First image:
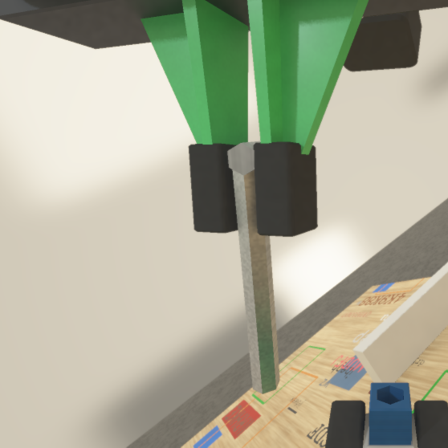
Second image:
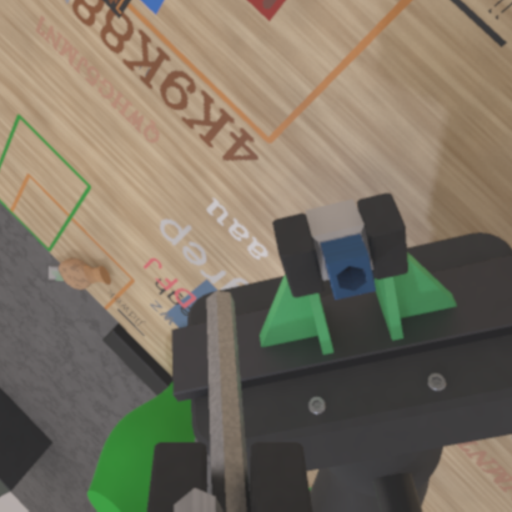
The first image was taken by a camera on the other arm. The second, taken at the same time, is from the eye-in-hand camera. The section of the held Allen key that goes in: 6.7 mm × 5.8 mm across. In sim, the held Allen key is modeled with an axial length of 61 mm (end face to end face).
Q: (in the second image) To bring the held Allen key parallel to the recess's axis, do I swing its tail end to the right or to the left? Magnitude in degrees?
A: 1° left
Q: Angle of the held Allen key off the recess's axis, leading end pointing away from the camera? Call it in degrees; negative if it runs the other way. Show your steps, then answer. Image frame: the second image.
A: If it were straight, the held Allen key would be seen about 40° from end-on
It's seen about 46° from end-on
Its tail end leans 46 - 40 = 6° further from the camera, so its leading end points nearer to the camera
Final answer: -6
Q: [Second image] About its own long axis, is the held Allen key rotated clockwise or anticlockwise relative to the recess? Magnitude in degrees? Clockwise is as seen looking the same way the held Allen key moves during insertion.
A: 1° anticlockwise
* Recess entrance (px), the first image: [390, 394]
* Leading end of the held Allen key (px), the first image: [266, 385]
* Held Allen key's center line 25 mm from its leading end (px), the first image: [259, 295]
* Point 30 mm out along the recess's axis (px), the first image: [390, 276]
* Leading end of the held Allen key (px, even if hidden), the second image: [220, 299]
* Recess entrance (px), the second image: [351, 278]
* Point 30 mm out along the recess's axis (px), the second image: [386, 379]
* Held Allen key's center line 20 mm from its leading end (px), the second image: [224, 370]
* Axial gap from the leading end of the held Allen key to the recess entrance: 0.5 mm
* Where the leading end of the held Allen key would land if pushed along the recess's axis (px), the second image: [220, 297]
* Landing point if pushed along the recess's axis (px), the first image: [266, 387]
